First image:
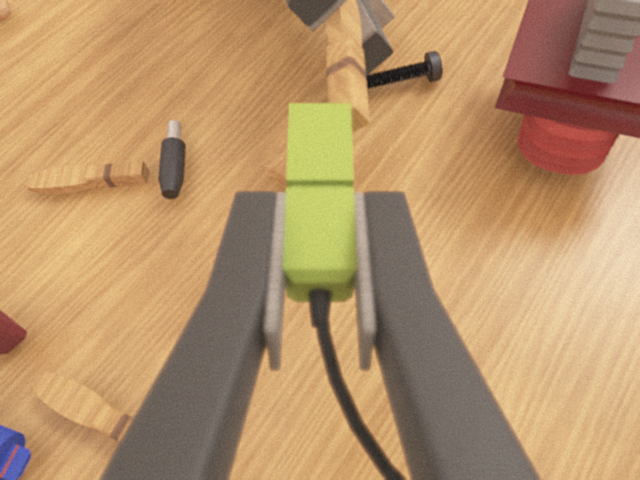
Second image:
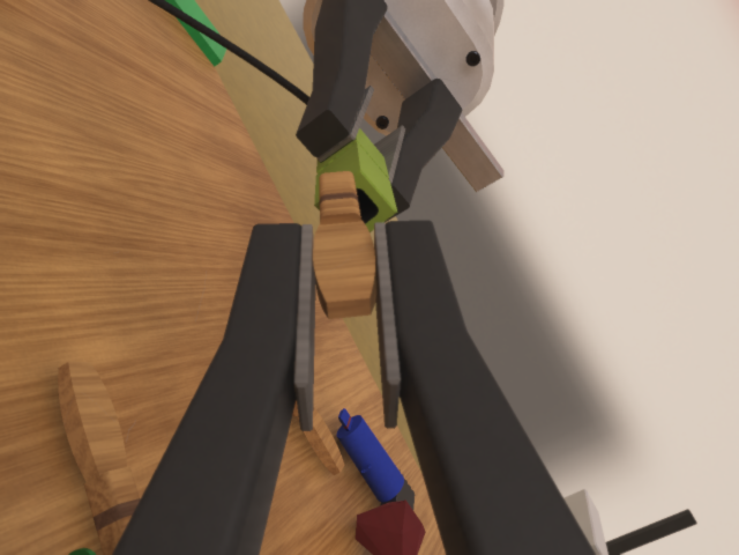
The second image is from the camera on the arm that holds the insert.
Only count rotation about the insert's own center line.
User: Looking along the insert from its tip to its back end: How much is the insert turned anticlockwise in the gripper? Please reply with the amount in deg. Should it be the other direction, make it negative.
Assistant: -4

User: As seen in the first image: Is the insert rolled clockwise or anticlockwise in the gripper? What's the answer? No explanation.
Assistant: Clockwise
